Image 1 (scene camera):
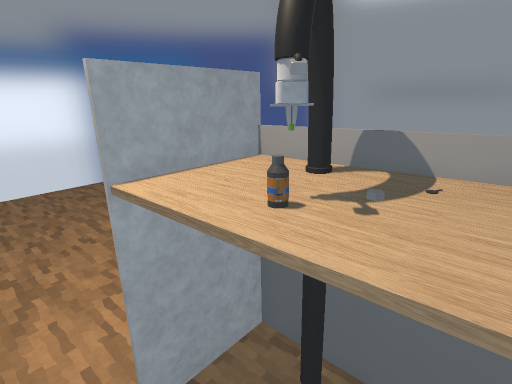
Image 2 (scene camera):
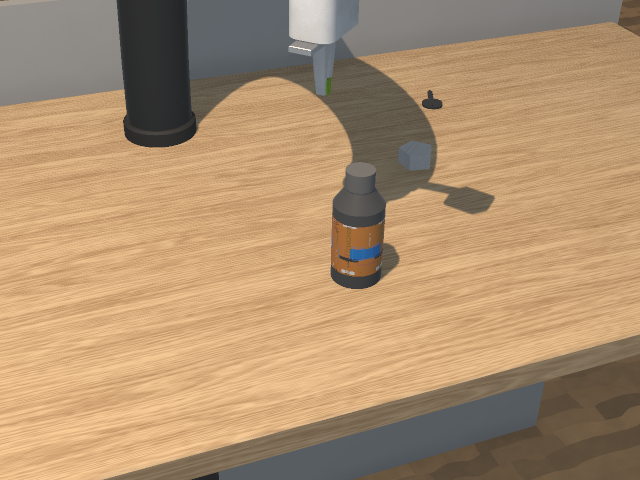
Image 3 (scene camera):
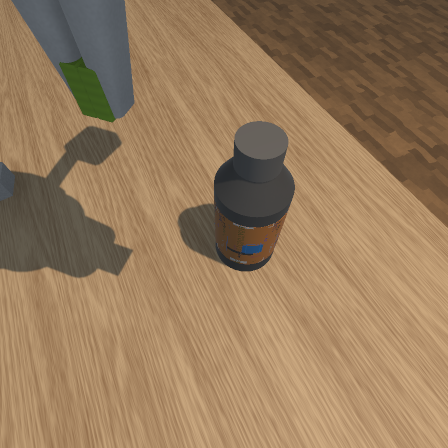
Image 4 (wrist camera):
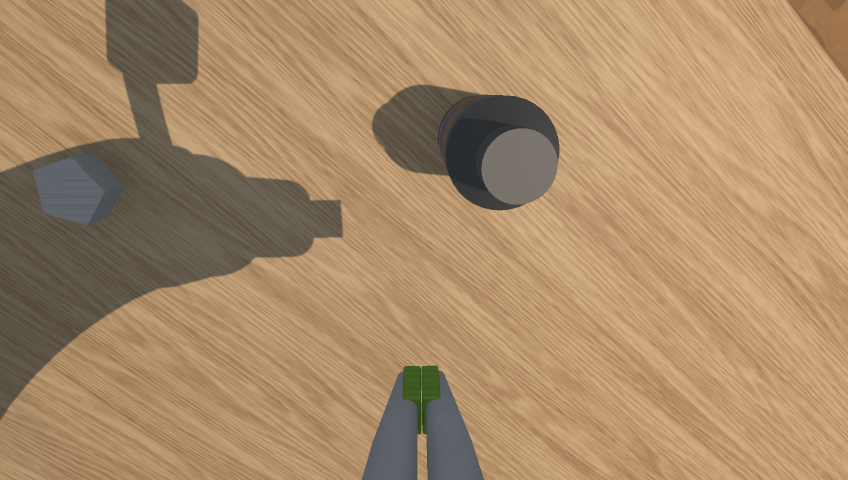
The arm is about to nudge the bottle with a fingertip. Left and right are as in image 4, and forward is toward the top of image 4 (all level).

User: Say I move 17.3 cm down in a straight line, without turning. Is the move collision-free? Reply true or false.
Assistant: false
